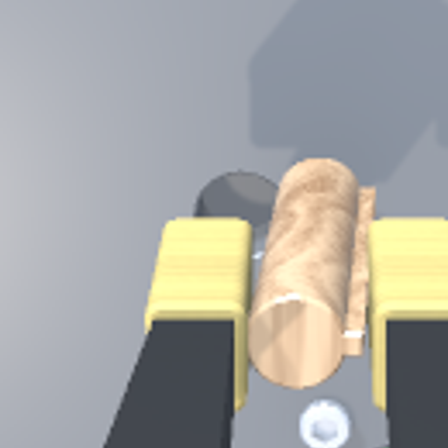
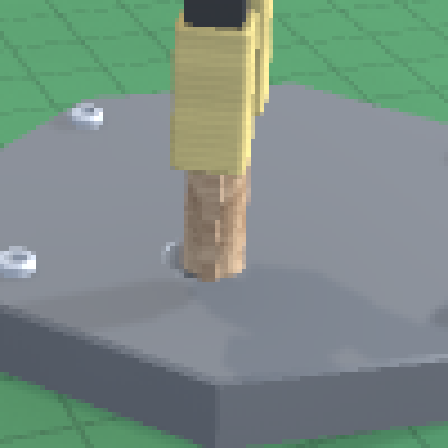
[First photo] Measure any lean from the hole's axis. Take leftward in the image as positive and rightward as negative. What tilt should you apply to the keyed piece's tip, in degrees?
3°
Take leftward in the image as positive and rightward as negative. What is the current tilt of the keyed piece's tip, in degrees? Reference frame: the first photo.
-3°
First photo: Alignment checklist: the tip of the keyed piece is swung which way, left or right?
right
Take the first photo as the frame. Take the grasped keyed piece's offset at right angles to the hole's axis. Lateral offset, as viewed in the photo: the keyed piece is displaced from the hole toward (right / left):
Right
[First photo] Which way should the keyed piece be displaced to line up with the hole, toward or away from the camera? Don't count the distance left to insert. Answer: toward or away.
away
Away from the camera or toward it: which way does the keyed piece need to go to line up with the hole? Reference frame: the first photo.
away
